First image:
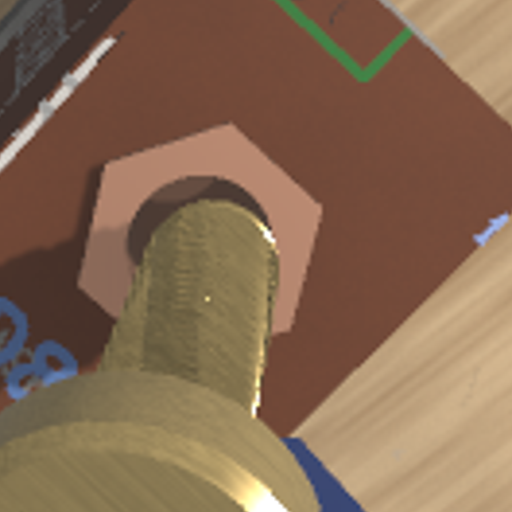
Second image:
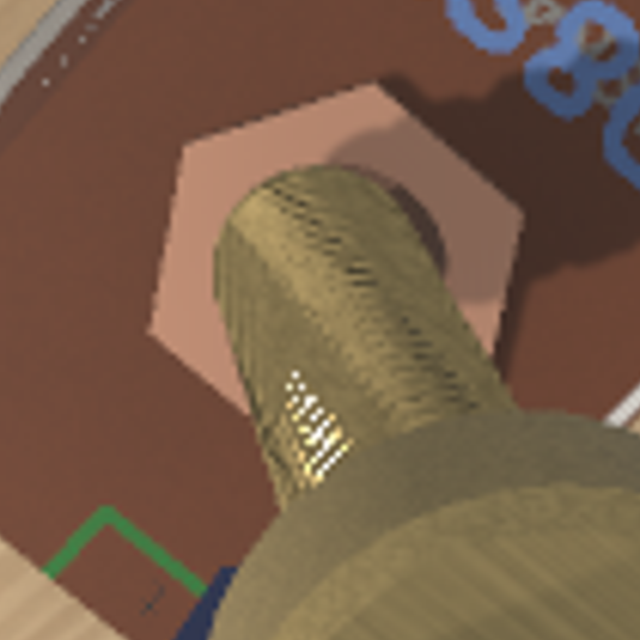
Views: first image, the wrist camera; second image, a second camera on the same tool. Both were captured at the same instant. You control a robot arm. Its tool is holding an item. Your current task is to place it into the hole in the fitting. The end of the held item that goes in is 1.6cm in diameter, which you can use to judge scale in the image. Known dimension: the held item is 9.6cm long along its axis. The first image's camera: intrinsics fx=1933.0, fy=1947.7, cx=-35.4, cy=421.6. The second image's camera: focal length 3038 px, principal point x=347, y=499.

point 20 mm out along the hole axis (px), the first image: x=213, y=296
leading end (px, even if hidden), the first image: x=212, y=264
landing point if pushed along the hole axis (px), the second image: x=315, y=256
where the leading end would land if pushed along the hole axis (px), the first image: x=211, y=259
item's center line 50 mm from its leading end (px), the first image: x=171, y=410

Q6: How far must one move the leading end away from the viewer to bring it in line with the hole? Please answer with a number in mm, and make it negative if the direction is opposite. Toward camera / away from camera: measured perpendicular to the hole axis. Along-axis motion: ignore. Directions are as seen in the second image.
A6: 1.2

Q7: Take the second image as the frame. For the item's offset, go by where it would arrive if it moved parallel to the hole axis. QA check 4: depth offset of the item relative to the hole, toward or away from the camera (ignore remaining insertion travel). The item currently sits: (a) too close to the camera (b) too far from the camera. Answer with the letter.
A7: a

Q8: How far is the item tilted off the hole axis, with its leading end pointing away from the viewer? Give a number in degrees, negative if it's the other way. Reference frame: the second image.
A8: 2

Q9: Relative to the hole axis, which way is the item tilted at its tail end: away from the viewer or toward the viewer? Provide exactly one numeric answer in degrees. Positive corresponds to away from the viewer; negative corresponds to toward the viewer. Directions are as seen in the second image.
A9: -2
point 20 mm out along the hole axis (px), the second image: x=323, y=352
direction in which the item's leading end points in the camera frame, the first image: [0.20, -0.35, 0.92]
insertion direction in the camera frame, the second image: [0.04, -0.34, 0.94]
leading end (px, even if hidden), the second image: x=313, y=264

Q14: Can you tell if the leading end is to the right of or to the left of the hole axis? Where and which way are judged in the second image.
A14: left

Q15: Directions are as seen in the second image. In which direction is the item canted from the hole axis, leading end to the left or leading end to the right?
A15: left

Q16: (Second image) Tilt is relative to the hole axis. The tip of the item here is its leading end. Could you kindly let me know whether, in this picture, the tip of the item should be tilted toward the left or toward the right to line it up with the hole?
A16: The tip should be tilted toward the right.
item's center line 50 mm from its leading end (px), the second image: x=408, y=482
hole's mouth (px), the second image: x=334, y=274
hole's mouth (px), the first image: x=199, y=247
